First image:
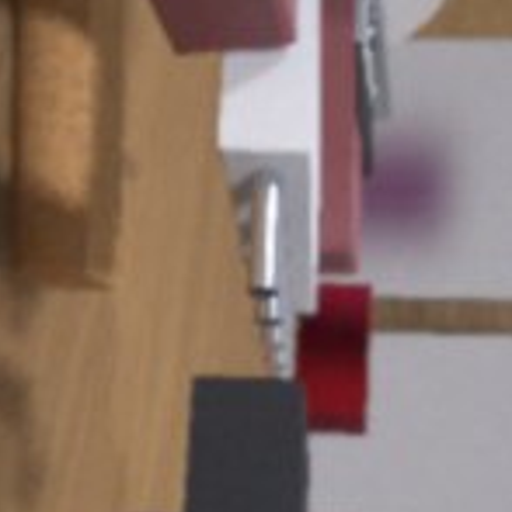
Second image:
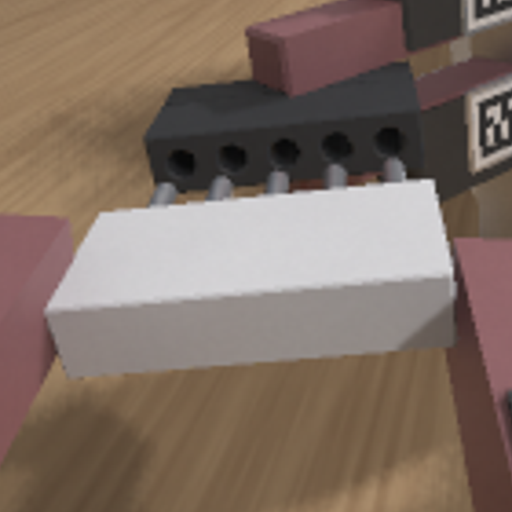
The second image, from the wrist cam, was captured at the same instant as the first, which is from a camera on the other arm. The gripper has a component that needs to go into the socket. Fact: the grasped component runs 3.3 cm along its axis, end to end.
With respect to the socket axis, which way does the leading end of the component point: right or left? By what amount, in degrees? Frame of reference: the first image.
0.0 degrees

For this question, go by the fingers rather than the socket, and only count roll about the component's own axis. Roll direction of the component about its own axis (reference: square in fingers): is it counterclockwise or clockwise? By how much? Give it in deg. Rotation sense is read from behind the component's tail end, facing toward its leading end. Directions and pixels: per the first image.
9.8 degrees counterclockwise

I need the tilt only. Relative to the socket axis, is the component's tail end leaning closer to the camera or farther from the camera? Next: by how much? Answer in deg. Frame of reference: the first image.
0.1 degrees farther

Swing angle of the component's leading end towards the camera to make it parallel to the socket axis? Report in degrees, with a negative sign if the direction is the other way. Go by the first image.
-0.1
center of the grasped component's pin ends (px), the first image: (273,346)
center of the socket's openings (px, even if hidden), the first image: (265,428)
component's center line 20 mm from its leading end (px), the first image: (279,196)
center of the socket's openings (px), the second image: (284,154)
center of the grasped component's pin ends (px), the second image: (278,181)
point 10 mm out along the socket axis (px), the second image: (279,183)
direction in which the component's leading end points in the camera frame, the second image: [0.03, -0.43, 0.90]
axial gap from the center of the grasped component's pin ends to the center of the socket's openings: 1.01 cm
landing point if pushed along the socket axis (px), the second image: (283,151)
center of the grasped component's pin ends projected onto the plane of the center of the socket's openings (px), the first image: (269,428)

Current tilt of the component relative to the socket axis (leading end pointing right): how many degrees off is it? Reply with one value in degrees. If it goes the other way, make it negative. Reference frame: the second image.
0.1

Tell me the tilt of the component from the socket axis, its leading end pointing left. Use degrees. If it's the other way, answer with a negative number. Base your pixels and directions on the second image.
-0.1
